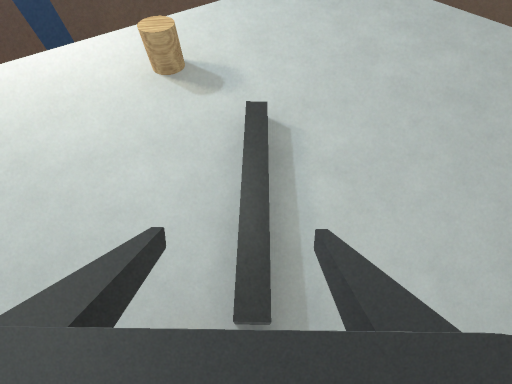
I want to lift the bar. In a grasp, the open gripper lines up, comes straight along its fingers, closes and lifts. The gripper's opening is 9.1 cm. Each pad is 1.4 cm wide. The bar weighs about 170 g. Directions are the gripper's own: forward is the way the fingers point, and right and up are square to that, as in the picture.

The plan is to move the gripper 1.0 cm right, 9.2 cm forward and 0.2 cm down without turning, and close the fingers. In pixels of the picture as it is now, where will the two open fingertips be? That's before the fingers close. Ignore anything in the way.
[210, 194] and [303, 195]

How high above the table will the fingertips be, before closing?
2.9 cm

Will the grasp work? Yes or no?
Yes
